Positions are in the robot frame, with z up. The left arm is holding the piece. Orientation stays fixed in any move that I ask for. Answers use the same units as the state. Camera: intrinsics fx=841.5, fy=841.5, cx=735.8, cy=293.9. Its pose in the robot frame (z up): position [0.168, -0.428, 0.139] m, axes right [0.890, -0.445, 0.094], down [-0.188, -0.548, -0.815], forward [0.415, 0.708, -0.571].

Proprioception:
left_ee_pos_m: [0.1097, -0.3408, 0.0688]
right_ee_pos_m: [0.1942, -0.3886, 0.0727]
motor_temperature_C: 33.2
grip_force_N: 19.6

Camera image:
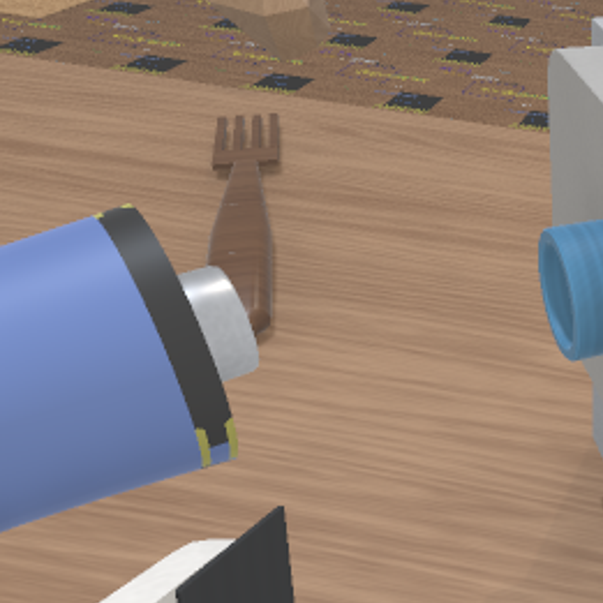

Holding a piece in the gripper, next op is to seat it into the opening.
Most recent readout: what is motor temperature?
33.2 C
